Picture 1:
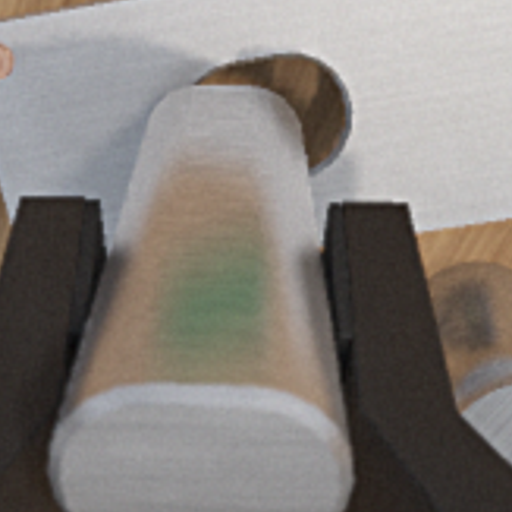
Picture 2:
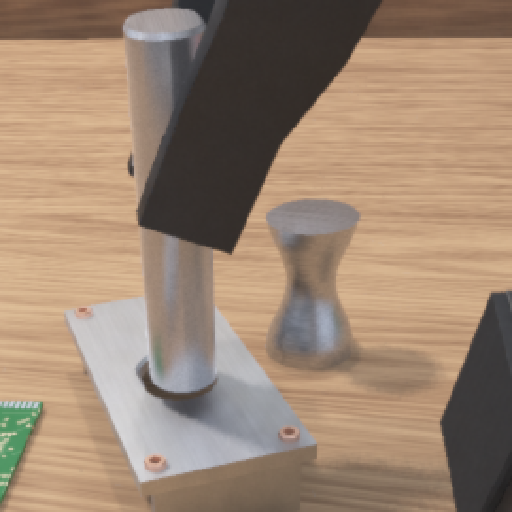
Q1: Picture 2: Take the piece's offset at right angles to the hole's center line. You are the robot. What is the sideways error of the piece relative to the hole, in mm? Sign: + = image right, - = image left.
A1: +1.9 mm
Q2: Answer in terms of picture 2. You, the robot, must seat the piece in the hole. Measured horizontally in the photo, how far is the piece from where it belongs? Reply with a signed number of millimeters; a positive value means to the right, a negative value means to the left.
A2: +1.9 mm
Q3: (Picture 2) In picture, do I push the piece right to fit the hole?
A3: No
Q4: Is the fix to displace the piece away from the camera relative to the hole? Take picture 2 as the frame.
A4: Yes
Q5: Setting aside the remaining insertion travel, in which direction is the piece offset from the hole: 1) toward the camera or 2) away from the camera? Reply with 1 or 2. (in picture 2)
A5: 1
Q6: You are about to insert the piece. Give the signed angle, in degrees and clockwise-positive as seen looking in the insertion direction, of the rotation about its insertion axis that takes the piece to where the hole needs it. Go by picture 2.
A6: -10°
